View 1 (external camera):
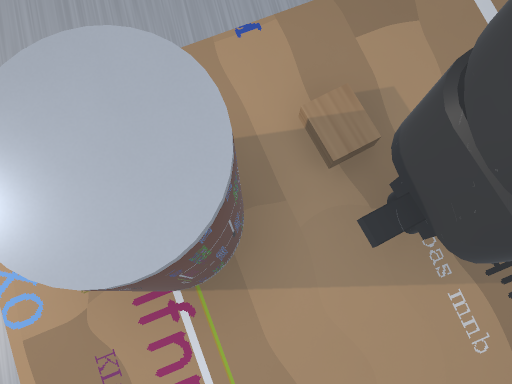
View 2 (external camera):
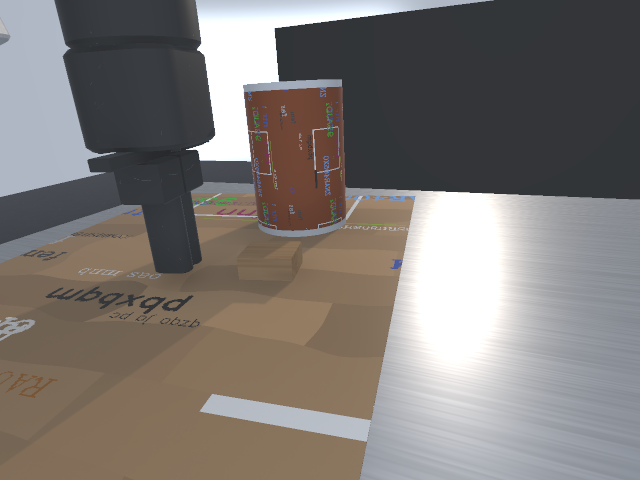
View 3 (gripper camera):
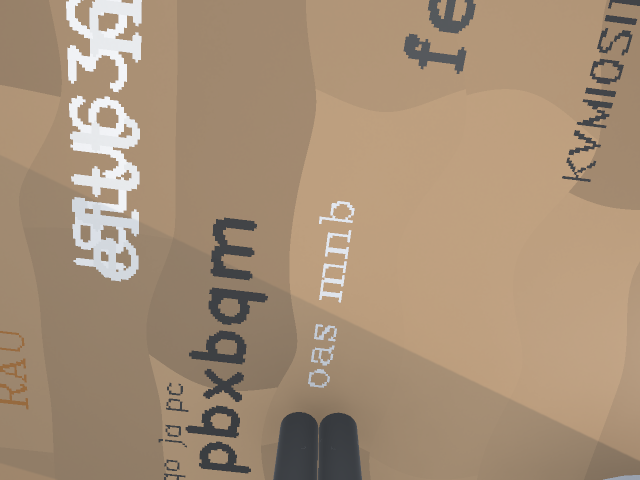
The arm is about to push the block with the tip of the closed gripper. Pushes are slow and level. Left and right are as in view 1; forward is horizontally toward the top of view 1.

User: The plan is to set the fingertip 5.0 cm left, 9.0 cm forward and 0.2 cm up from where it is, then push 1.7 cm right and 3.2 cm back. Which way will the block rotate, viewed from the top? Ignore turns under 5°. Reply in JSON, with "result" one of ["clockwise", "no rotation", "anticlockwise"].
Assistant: {"result": "clockwise"}
